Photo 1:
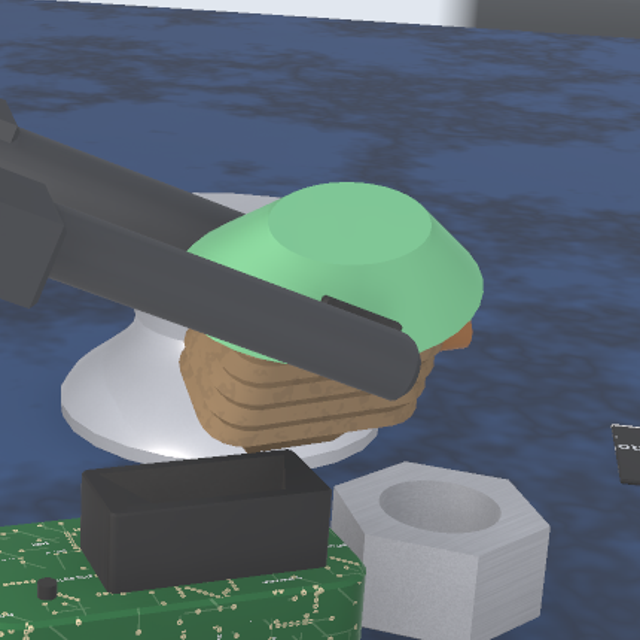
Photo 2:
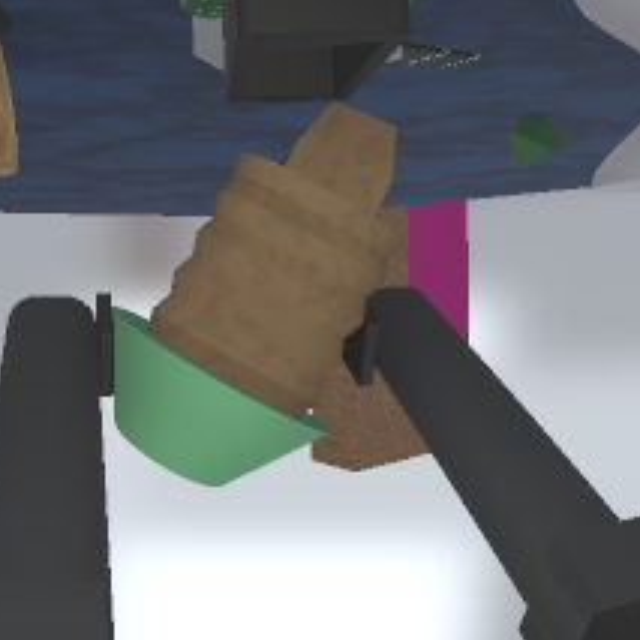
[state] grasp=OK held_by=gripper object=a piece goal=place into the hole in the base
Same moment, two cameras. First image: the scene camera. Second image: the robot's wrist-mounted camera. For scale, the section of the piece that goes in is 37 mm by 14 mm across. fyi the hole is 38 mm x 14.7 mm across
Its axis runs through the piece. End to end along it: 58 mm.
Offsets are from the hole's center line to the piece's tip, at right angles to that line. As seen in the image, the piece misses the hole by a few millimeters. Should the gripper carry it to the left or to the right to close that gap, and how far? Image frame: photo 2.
To the left, 6.6 mm
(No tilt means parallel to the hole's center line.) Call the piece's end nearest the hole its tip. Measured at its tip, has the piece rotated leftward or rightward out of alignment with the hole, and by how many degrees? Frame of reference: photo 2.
Rightward, 29.2°
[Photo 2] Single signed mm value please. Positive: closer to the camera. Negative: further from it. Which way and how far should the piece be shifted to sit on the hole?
20.7
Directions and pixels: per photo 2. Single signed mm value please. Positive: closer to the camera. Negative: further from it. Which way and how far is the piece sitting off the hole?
-20.7
